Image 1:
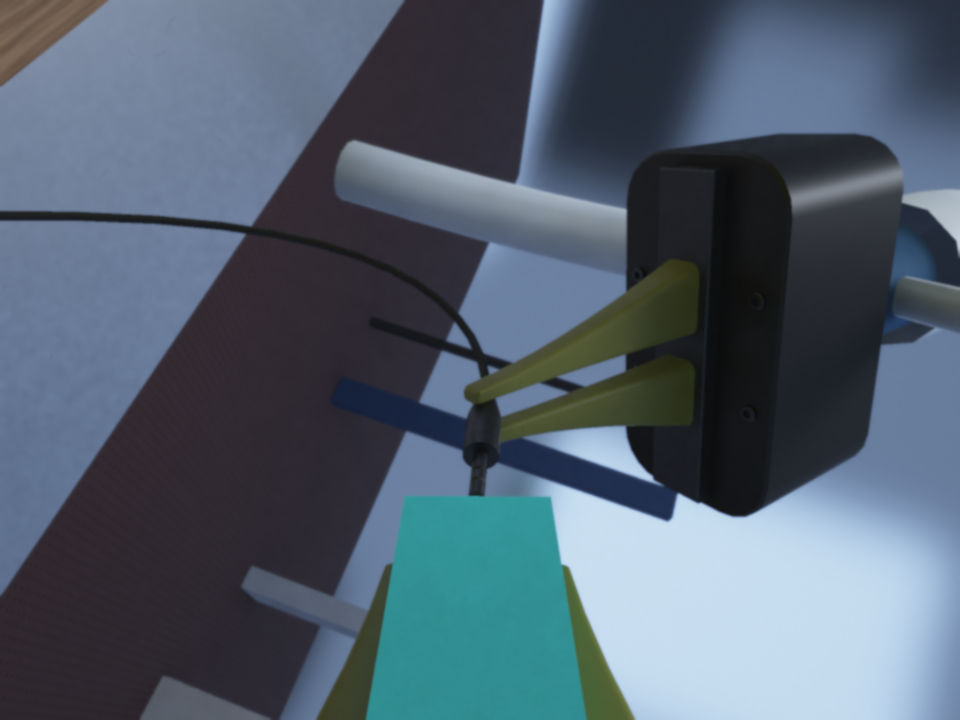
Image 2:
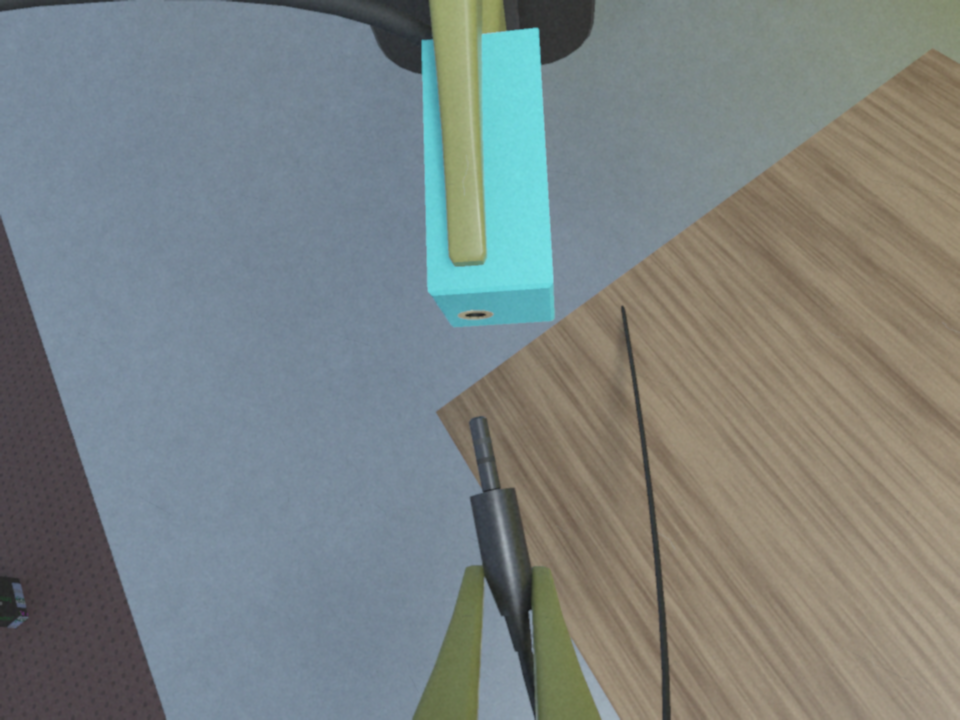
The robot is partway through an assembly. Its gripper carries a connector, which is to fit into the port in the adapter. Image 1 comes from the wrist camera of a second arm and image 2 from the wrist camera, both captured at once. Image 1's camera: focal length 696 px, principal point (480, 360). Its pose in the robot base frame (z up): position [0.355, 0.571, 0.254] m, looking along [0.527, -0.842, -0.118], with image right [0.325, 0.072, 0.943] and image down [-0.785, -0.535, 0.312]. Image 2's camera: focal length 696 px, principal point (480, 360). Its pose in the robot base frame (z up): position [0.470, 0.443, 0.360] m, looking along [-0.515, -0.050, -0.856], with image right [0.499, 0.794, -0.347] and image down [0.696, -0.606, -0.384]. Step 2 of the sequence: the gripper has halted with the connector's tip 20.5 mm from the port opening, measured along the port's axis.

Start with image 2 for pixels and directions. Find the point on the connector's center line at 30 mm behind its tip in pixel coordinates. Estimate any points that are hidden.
(510, 583)
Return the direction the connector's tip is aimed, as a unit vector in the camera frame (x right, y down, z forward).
[-0.19, -0.95, 0.26]
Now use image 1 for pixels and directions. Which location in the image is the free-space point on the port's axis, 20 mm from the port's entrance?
(463, 500)
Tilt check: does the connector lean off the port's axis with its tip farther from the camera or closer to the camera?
farther
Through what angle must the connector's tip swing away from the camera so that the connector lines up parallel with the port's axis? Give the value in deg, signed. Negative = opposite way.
-10
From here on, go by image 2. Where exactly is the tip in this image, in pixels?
(477, 417)
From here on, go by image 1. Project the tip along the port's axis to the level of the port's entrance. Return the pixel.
(475, 563)
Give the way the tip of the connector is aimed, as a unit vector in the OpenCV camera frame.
[-0.07, 0.55, -0.84]
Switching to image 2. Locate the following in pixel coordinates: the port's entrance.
(475, 314)
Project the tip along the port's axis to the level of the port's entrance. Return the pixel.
(473, 311)
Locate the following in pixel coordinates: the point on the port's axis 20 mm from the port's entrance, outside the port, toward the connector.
(479, 416)
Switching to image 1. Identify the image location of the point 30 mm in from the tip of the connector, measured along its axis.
(484, 413)
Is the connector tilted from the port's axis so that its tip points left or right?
left
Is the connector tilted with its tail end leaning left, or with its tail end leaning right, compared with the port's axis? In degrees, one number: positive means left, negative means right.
-4
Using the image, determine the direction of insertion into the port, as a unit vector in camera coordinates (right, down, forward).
[0.00, 0.40, -0.92]
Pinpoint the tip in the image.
(476, 499)
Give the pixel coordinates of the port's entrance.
(460, 562)
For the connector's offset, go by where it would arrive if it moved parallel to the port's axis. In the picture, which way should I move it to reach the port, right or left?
left
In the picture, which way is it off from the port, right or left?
right
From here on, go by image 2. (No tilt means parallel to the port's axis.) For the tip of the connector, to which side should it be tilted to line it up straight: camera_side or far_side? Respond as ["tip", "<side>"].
["tip", "camera_side"]
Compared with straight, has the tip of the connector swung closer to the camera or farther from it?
farther
